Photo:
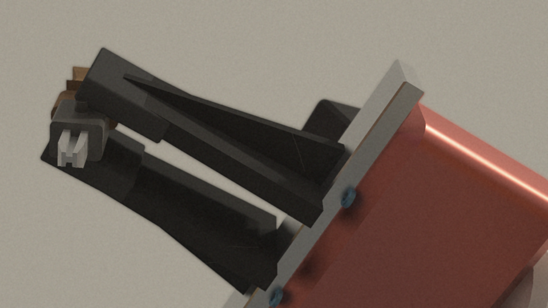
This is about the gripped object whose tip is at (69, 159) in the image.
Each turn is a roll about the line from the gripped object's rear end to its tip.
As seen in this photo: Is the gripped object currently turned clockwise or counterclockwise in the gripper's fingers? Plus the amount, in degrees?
Counterclockwise, 25 deg
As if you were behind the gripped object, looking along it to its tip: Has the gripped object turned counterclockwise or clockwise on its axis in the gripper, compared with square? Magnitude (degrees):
Clockwise, 25 deg
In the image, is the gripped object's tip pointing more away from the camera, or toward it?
Toward
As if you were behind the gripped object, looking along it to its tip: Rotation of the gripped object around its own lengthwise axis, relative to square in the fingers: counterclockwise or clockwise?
Clockwise
